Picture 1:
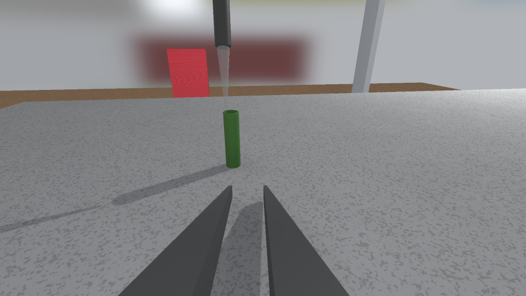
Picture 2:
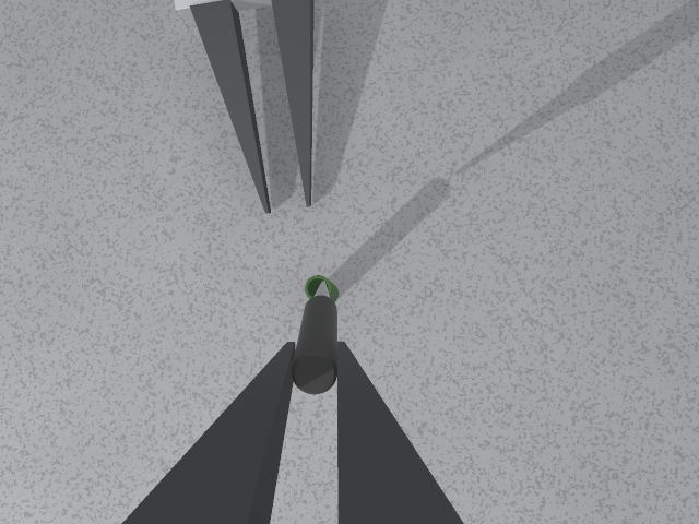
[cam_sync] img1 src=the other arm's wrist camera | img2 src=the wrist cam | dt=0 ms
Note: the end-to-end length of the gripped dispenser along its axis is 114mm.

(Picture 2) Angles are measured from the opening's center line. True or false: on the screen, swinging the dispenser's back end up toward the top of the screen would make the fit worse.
False

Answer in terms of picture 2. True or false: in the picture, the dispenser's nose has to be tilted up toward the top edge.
False

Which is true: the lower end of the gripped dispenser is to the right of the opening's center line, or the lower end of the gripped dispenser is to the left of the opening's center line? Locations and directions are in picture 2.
right

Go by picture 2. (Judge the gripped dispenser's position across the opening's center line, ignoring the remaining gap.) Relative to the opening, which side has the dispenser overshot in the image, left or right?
Right

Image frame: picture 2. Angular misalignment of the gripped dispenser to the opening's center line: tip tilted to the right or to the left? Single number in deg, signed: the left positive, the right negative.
4

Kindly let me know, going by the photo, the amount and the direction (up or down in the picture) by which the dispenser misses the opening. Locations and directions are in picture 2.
Up, 2.5 mm

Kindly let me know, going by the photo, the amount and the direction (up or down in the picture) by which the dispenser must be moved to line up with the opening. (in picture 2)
Down, 2.5 mm

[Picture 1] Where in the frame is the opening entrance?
(230, 111)

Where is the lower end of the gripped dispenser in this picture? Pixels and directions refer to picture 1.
(226, 106)

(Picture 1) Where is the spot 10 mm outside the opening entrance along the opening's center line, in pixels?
(230, 100)

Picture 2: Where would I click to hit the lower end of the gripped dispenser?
(323, 282)

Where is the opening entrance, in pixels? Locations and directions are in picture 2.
(317, 288)

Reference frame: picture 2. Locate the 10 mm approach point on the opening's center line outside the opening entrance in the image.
(315, 287)

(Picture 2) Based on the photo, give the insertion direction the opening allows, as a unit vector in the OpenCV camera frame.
[0.05, 0.12, 0.99]

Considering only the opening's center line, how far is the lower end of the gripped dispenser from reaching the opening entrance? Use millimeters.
5.1 mm

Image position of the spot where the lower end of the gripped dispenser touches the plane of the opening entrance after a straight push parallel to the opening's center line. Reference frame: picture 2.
(324, 283)

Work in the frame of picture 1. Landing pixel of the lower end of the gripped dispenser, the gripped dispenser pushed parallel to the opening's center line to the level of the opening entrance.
(226, 112)
